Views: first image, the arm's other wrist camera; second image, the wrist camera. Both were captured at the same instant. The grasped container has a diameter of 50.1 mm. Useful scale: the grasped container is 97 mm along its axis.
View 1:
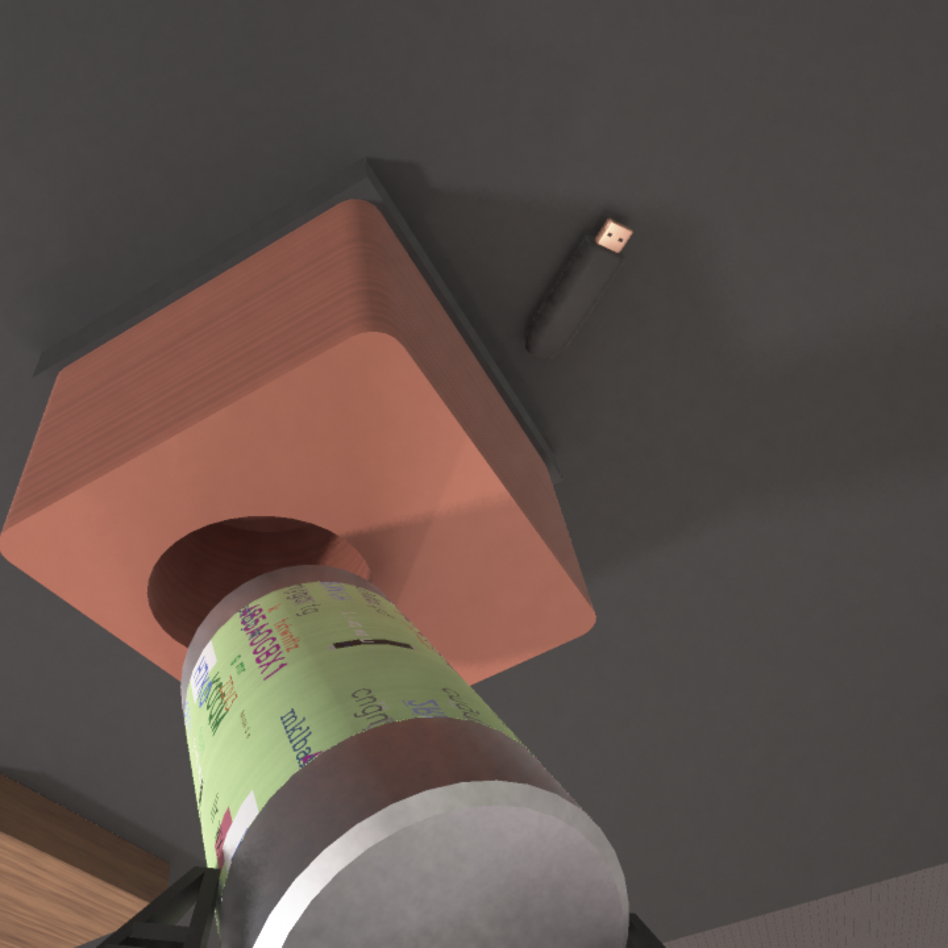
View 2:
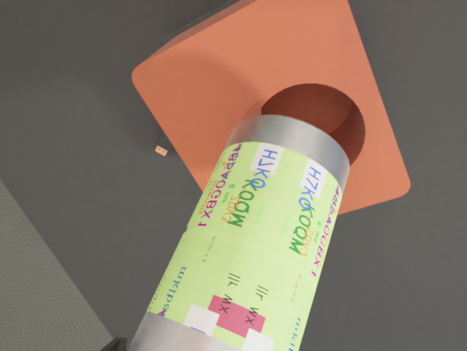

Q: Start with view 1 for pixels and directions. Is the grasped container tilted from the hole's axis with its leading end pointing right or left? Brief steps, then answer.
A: Leading end at (300, 672)
50 mm back along its center line: (356, 786)
If it were straight, that would be at (301, 903)
The difference has a component of 50.2 px right
At about 5.88 px/mm, that's 50.2 / 5.88 = 8.5 mm
Its rear end leans asin(8.5 / 50) = 10° that way, so its leading end points left
So: Left

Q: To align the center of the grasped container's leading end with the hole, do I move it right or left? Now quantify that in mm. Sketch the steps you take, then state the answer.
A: Leading end at (300, 672), hole at (263, 596)
Gap along the axis ≈ 21.0 mm
Pushed straight in, it lands at (299, 600)
Its miss has a component of 36.3 px right
Scale that way ≈ 4.34 px/mm
Offset = 36.3 / 4.34 = 8.4 mm
So: Left, 8.4 mm

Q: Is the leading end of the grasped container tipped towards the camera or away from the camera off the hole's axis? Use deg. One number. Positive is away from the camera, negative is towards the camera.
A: +30

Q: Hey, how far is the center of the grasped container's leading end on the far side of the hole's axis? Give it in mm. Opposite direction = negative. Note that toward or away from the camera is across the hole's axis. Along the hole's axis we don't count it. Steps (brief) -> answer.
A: View 1: leading end at (300, 672), hole at (263, 596)
View 2: leading end at (289, 151), hole at (307, 137)
Let g be the gap along the axis, d the offset away from view 1's camera, and s the offset to the right in view 1
s ≈ 8.4 mm
In view 1 it looks 16.6 mm out along the axis: 0.74 g + 0.67 d - 0.02 s = 16.6
In view 2 it looks 5.8 mm out along the axis: 0.44 g - 0.86 d - 0.25 s = 5.8
Solving: g = 21.2 mm, d = 1.6 mm
So: +1.6
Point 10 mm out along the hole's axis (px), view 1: (262, 629)
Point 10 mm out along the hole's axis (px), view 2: (307, 147)
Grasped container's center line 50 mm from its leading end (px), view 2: (247, 263)
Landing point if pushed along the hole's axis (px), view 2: (290, 130)

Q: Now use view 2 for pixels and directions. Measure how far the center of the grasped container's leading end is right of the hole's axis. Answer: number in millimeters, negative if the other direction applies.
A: -7.7

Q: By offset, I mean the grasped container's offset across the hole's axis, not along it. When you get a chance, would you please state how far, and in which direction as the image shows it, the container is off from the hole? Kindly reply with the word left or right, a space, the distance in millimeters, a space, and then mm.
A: left 7.7 mm
